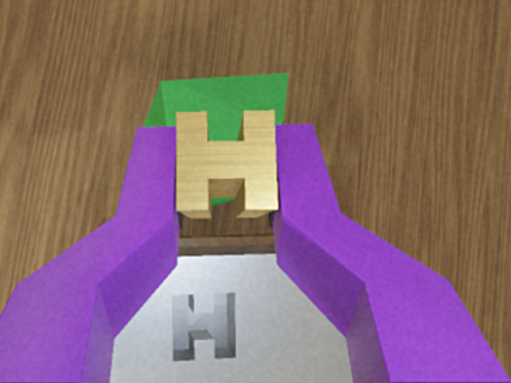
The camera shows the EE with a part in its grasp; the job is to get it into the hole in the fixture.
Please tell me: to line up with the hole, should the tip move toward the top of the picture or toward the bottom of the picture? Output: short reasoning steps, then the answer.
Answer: Tip at (222, 185), hole at (204, 326)
Gap along the axis ≈ 13.3 mm
Pushed straight in, it lands at (214, 186)
Its miss has a component of 140.0 px toward the top of the picture
Scale that way ≈ 3.24 px/mm
Offset = 140.0 / 3.24 = 43.2 mm
Answer: Down

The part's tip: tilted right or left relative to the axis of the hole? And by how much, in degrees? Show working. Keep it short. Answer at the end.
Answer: Tip at (222, 185)
50 mm back along its center line: (225, 165)
If it were straight, that would be at (272, 180)
The difference has a component of 45.2 px left
At about 4.72 px/mm, that's 45.2 / 4.72 = 9.6 mm
Its rear end leans asin(9.6 / 50) = 11° that way, so its tip points right
Answer: 11° right

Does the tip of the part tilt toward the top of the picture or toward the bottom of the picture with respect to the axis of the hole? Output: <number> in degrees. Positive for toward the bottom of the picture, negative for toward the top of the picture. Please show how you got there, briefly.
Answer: Tip at (222, 185)
50 mm back along its center line: (225, 165)
If it were straight, that would be at (272, 180)
The difference has a component of 15.8 px toward the top of the picture
At about 4.85 px/mm, that's 15.8 / 4.85 = 3.3 mm
Its rear end leans asin(3.3 / 50) = 4° that way, so its tip points toward the bottom of the picture
Answer: 4

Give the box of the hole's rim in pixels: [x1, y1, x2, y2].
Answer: [172, 293, 236, 360]

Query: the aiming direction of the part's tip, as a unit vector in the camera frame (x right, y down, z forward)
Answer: [0.04, 0.16, 0.99]

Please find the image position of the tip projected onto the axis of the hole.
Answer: (212, 337)
